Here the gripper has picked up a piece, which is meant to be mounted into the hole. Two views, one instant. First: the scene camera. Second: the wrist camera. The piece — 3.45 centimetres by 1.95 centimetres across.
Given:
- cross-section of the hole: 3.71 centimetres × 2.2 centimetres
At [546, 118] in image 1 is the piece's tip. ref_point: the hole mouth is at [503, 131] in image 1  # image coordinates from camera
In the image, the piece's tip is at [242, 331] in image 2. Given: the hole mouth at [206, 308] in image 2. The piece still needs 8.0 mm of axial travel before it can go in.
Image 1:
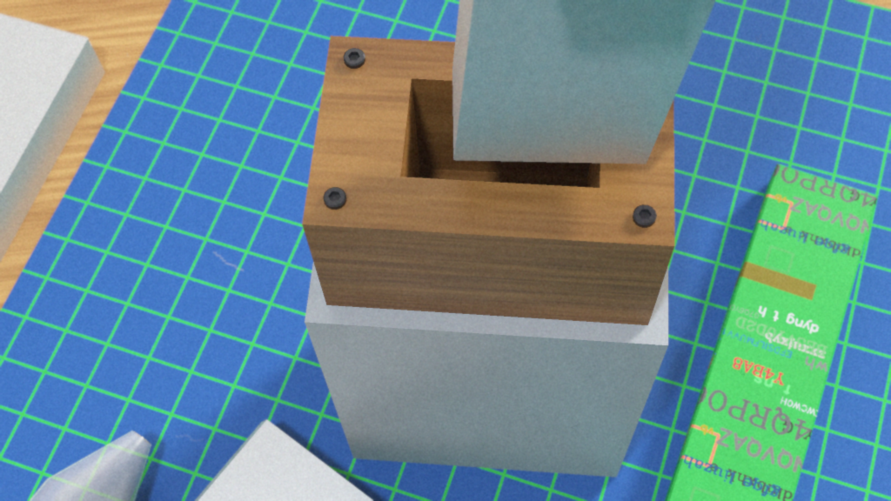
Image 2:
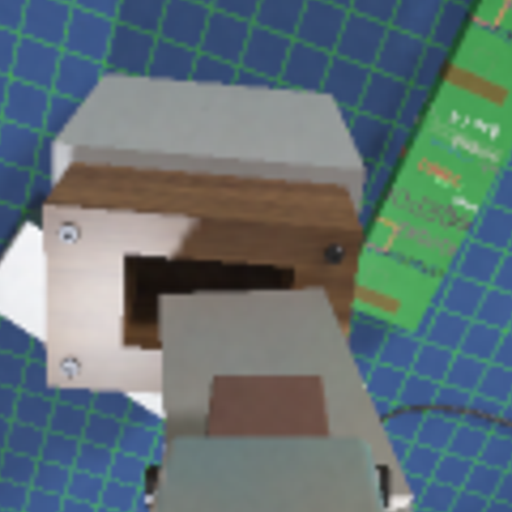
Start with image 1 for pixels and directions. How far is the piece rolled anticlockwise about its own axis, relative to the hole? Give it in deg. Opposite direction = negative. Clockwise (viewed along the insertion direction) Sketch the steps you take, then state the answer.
Across its tip, its midline runs from [459, 116] to [633, 120]
Matched to the hole, that would run from [459, 110] to [634, 127]
So it's rolled about 5° anticlockwise
=> 5
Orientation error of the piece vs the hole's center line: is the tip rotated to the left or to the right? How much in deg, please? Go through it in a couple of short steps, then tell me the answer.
Tip at [546, 118]
30 mm back along its center line: [572, 19]
If it were straight, that would be at [556, 17]
The difference has a component of 15.9 px to the right
At about 6.29 px/mm, that's 15.9 / 6.29 = 2.5 mm
Its rear end leans asin(2.5 / 30) = 5° that way, so its tip points to the left
=> left, 5°
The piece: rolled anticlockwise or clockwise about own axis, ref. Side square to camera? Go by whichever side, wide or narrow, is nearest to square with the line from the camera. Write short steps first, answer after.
Across its tip, its midline runs from [459, 116] to [633, 120]
Square to the camera, that would run from [461, 98] to [632, 139]
So it's rolled about 15° anticlockwise
=> anticlockwise
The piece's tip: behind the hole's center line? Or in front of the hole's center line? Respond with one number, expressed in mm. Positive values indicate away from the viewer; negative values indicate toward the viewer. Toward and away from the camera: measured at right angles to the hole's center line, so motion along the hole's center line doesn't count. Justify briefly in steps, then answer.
Image 1: tip at [546, 118], hole at [503, 131]
Image 2: tip at [242, 331], hole at [206, 308]
Let g be the gap along the axis, d the offset away from image 1's camera, and s the offset to the right in image 1
s ≈ 8.0 mm
In image 1 it looks 2.6 mm out along the axis: 0.53 g + 0.85 d - 0.03 s = 2.6
In image 2 it looks 4.4 mm out along the axis: 0.37 g - 0.93 d - 0.02 s = 4.4
Solving: g = 8.1 mm, d = -1.7 mm
=> -1.7
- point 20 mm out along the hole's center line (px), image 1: [504, 71]
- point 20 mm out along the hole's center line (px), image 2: [203, 344]
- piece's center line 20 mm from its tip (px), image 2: [250, 372]
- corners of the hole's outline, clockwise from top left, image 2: [123, 253], [295, 267], [285, 359], [122, 347]
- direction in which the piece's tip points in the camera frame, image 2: [-0.11, -0.50, 0.86]
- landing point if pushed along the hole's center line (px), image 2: [242, 317]
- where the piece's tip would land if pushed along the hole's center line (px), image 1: [544, 141]
